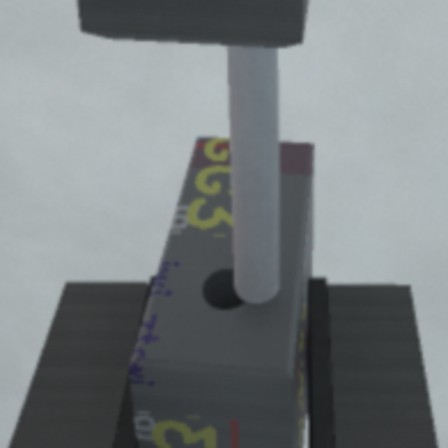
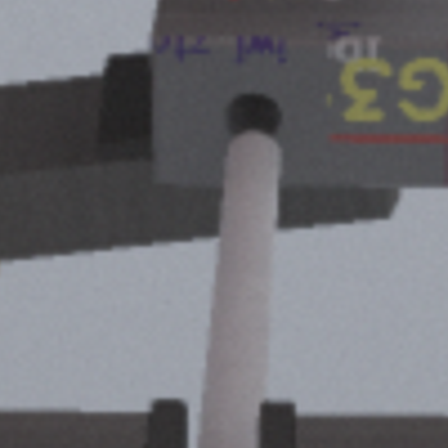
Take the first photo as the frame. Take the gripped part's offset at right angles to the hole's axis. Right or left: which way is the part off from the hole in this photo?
It's off to the right.
